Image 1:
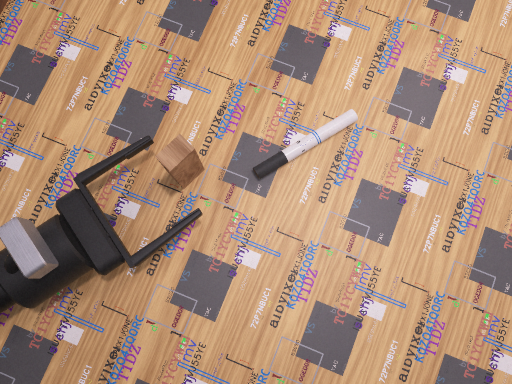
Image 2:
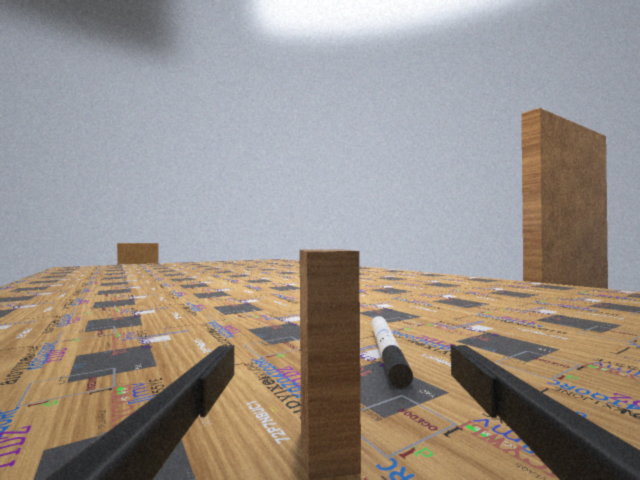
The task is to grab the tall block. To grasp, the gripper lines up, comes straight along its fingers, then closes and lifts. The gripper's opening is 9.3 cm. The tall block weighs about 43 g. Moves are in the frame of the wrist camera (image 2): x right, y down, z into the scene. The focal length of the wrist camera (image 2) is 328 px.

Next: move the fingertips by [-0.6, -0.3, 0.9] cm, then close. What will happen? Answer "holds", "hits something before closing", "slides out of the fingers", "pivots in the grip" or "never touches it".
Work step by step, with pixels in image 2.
Open fingertips: [227, 346] and [429, 345]
Their height above the table: 5.0 cm
Way in: clear.
The fingers overlap it by 1.6 cm from their tips.
Width at the pads: 2.3 cm
Once gripped, the pads press on it head-on.
Weight: about 43 g
Center of mass: [327, 350]
The pads can hold that.
Answer: holds

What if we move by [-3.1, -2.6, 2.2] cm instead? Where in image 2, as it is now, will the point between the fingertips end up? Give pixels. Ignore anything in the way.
[276, 290]

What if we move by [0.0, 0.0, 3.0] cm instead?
[338, 338]
